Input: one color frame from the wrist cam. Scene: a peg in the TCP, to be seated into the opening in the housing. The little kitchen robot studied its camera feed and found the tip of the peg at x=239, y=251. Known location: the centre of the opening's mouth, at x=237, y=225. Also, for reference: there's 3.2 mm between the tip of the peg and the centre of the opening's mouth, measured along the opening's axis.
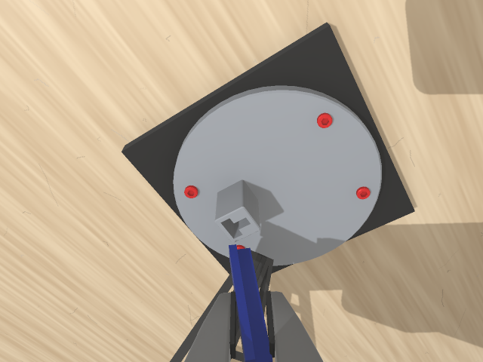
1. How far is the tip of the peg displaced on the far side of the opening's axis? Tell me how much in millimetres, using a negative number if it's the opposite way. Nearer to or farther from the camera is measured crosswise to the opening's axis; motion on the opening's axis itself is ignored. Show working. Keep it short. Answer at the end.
Tip at x=239, y=251, opening at x=237, y=225
Gap along the axis ≈ 3.2 mm
Pushed straight in, it lands at x=239, y=245
Its miss has a component of 19.8 px further from the camera
Scale that way ≈ 1.96 px/mm
Offset = 19.8 / 1.96 = 10.1 mm
Answer: 10.1

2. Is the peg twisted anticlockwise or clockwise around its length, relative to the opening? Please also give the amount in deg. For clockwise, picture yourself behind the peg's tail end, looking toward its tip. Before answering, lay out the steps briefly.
Across its tip, its midline runs from x=229, y=252 to x=250, y=249
Matched to the opening, that would run from x=230, y=255 to x=248, y=246
So it's rolled about 30° clockwise
Answer: Clockwise, 30°

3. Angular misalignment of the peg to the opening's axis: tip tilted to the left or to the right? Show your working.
Tip at x=239, y=251
30 mm back along its center line: x=251, y=319
If it were straight, that would be at x=239, y=313
The difference has a component of 11.8 px to the right
At about 3.02 px/mm, that's 11.8 / 3.02 = 3.9 mm
Its tail end leans asin(3.9 / 30) = 7° that way, so its tip points to the left
Answer: Left

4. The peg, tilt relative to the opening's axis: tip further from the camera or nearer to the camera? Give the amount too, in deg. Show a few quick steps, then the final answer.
If it were straight, the peg would be seen about 42° from end-on
It's seen about 50° from end-on
Its tail end leans 50 - 42 = 8° further from the camera, so its tip points nearer to the camera
Answer: Nearer, 8°

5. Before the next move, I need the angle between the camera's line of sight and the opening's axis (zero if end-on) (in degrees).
39°

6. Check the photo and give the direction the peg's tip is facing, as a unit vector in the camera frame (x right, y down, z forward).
[-0.14, -0.64, 0.76]

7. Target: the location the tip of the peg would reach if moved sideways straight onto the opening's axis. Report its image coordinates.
x=237, y=231
